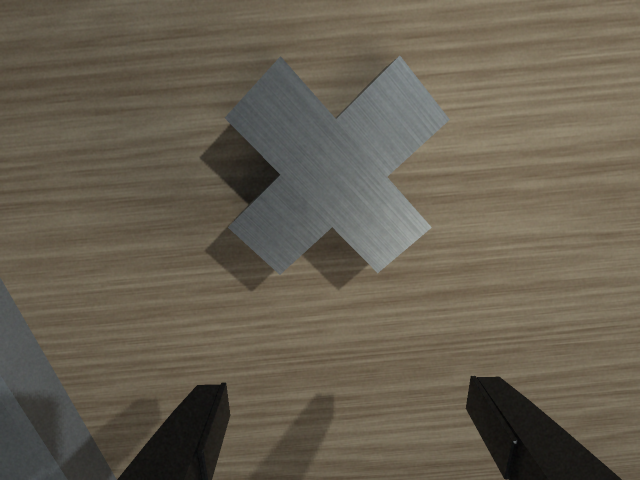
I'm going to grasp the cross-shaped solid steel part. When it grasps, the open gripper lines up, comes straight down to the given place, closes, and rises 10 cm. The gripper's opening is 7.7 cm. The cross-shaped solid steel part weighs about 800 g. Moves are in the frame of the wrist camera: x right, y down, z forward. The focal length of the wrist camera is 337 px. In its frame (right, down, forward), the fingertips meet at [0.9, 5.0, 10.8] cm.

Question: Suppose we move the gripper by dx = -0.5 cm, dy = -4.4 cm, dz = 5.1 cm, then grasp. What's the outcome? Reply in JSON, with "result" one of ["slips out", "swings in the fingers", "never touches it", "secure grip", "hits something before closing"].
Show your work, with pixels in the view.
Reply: Open fingertips: [248, 255] and [410, 251]
Their height above the table: 0.8 cm
Way in: clear.
The fingers overlap it by 1.5 cm from their tips.
They meet a corner or a slope.
That's too steep for friction to hold.
Answer: {"result": "slips out"}
